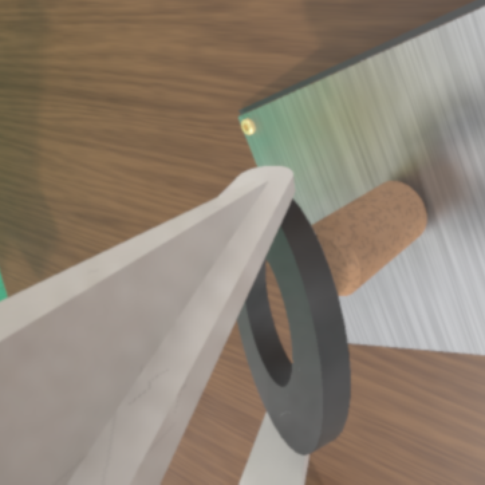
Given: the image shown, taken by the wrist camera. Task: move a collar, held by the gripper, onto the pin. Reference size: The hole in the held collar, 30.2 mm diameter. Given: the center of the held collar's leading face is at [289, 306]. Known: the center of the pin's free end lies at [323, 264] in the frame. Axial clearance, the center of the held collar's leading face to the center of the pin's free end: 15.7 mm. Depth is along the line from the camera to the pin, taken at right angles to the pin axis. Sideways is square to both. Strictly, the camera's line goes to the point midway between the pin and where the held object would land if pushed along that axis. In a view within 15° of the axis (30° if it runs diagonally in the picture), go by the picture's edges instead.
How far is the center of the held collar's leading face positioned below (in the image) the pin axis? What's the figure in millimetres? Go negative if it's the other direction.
3.3

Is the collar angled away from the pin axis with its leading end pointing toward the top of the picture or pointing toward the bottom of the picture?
Down

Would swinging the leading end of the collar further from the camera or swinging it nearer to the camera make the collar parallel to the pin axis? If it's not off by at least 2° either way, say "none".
Further

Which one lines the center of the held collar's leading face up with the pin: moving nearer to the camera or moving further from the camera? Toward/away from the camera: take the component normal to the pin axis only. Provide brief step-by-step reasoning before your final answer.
Leading end at [289, 306], pin at [323, 264]
Gap along the axis ≈ 15.7 mm
Pushed straight on, it lands at [336, 271]
Its miss has a component of 6.0 px nearer to the camera
Scale that way ≈ 2.41 px/mm
Offset = 6.0 / 2.41 = 2.5 mm
Answer: Further
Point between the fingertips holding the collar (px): [289, 287]
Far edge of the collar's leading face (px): [262, 332]
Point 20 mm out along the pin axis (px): [261, 308]
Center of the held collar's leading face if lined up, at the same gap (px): [276, 297]
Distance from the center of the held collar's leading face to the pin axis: 4.1 mm
